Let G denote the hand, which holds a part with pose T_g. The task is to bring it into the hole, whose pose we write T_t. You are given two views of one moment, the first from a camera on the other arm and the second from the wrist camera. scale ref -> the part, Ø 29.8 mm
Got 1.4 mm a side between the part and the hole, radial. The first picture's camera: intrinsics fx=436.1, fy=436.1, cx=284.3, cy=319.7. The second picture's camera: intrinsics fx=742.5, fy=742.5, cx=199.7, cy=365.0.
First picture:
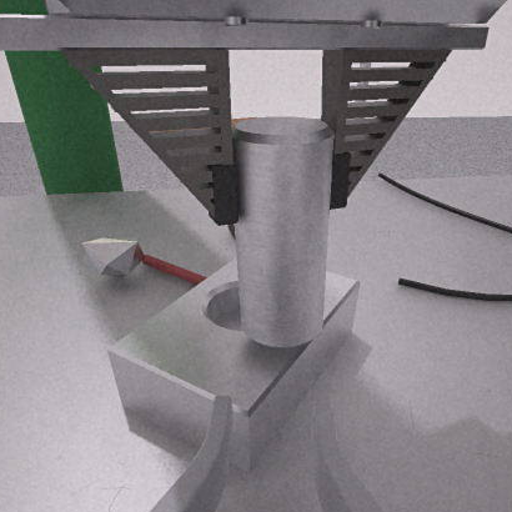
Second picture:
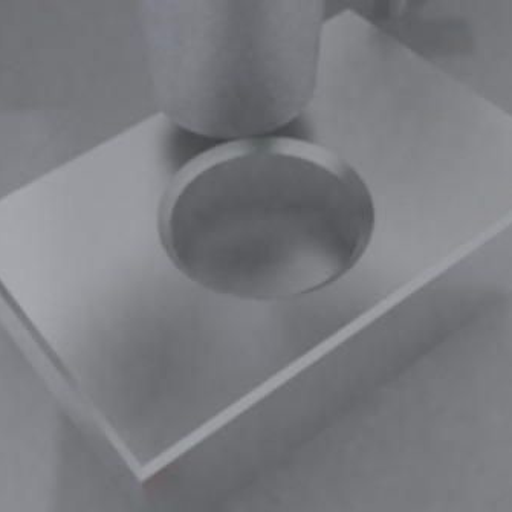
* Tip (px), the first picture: (282, 326)
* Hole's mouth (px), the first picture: (246, 303)
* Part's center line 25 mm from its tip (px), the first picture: (281, 265)
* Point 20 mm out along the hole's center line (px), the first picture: (245, 261)
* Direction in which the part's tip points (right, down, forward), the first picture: [0.00, 0.82, 0.57]
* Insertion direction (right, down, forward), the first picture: [-0.04, 0.80, 0.60]
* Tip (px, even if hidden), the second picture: (232, 85)
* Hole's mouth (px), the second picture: (264, 212)
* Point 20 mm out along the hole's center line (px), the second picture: (265, 118)
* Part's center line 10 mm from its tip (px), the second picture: (232, 38)
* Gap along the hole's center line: 5.4 mm
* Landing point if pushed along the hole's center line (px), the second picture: (233, 109)
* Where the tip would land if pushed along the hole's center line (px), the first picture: (281, 337)
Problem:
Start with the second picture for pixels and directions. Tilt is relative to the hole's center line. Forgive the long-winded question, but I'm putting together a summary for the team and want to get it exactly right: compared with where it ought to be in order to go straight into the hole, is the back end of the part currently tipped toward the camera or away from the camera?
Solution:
Toward
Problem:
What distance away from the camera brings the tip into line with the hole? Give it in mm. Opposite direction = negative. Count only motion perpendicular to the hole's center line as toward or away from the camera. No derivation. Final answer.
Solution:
-25.8
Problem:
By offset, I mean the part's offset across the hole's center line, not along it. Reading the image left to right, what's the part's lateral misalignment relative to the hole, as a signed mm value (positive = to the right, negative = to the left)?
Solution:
-5.1 mm
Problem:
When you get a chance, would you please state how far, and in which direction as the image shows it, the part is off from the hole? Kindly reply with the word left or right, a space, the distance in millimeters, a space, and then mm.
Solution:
left 5.1 mm
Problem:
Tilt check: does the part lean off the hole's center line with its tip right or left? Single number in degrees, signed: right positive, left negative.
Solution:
-1
